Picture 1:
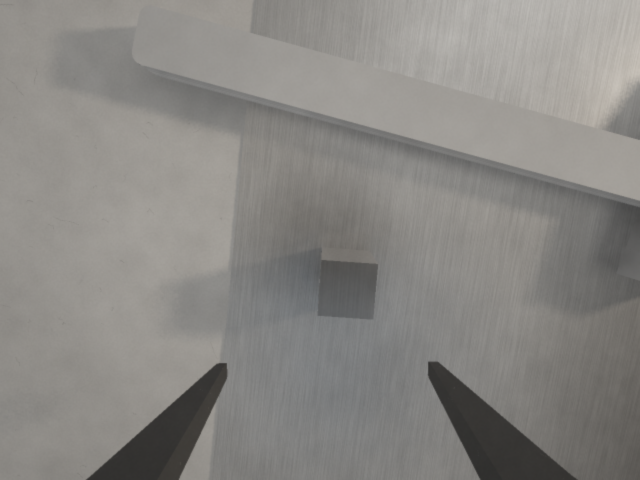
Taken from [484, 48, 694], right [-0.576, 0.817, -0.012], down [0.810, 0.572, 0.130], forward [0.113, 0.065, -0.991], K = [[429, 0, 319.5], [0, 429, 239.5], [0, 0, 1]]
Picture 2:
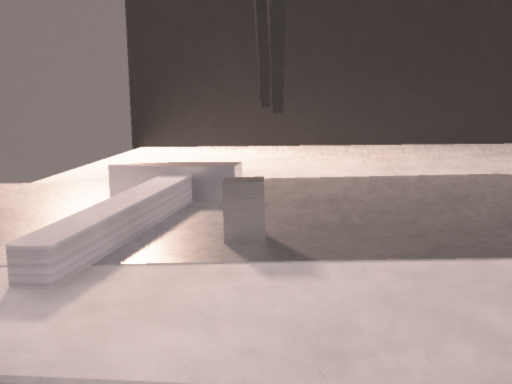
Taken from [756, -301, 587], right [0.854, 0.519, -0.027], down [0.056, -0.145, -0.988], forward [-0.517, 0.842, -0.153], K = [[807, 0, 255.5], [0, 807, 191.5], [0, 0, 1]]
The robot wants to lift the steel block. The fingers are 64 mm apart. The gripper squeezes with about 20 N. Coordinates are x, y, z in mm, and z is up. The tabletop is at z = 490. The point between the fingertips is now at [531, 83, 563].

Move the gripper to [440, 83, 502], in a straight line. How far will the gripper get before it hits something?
About 97 mm

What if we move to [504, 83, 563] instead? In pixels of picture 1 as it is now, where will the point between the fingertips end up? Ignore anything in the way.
[377, 300]

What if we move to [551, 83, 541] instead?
[297, 382]
